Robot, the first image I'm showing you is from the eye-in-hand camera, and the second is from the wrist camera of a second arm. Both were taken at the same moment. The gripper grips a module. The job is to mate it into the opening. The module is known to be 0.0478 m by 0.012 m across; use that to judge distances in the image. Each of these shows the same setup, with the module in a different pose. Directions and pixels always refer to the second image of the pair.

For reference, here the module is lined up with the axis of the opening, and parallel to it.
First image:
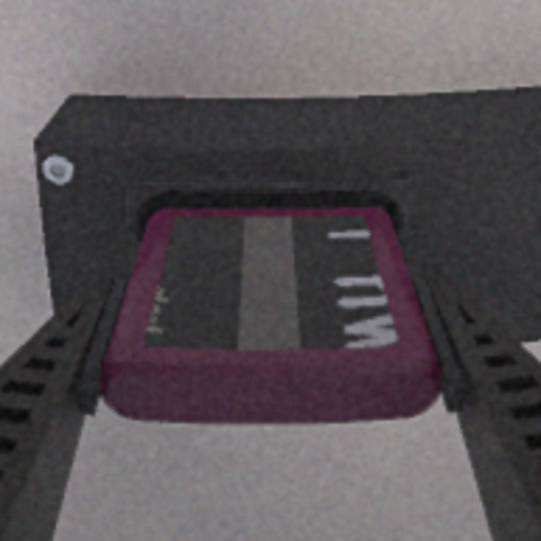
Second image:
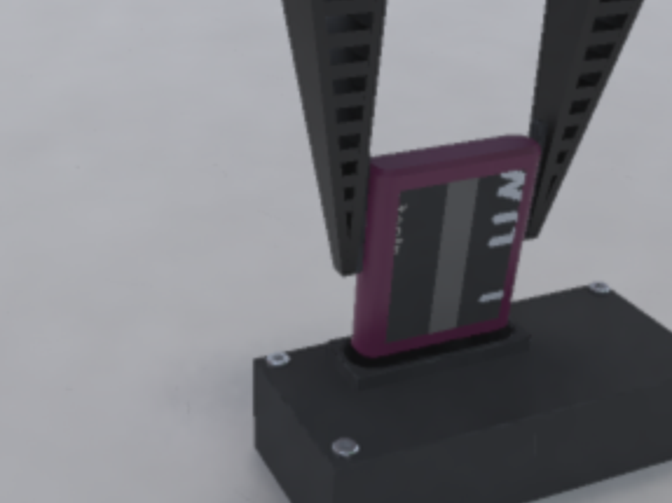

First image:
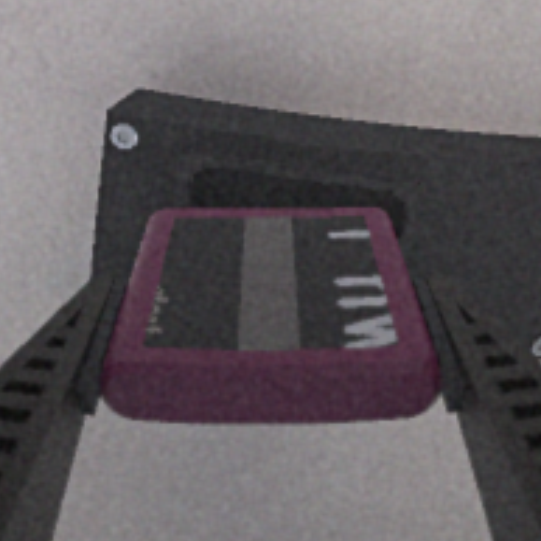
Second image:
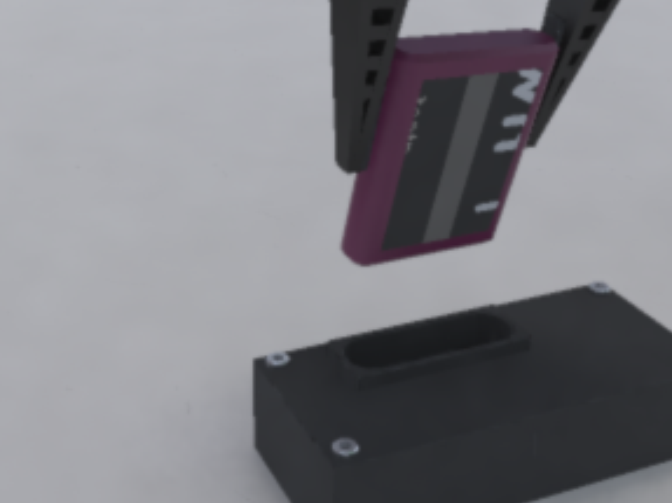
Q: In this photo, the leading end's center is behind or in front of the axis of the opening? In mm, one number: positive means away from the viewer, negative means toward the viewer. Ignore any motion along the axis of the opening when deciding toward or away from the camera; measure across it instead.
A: 1.4
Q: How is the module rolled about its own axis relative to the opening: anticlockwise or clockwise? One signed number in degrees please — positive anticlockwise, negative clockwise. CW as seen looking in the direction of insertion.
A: 8
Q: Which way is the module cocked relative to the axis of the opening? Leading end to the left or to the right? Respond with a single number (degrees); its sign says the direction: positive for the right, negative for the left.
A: -8
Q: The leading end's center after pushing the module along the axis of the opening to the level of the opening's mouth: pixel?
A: (408, 333)

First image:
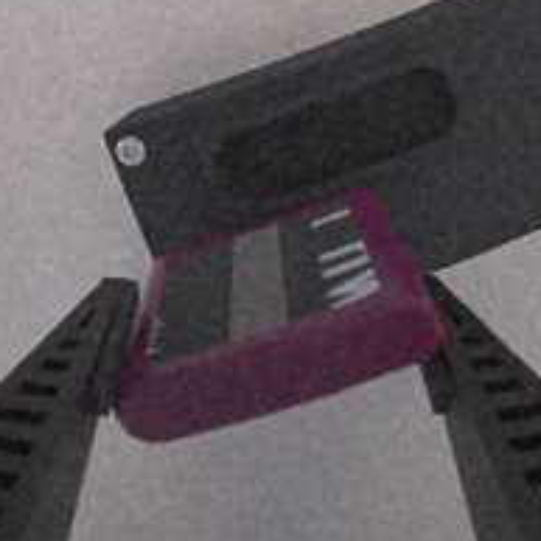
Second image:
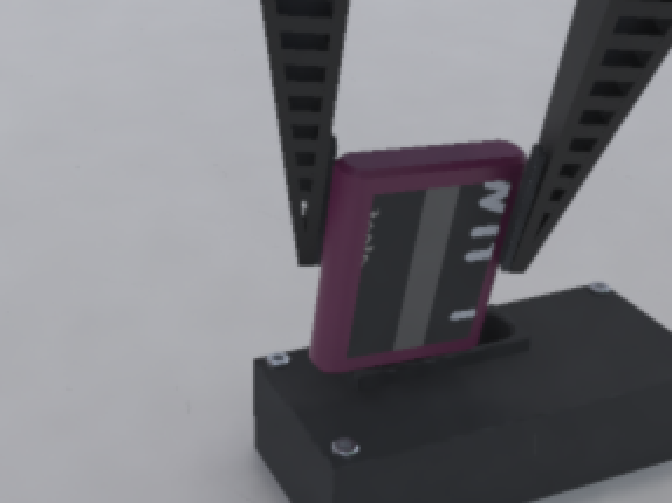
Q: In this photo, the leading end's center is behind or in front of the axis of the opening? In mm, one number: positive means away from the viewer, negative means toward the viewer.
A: -23.3
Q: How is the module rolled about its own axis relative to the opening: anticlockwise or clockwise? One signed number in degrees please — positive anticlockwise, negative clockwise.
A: 1
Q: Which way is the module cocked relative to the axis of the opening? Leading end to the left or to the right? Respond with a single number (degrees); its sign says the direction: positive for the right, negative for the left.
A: -5
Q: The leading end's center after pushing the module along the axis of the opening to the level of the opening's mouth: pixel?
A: (391, 380)
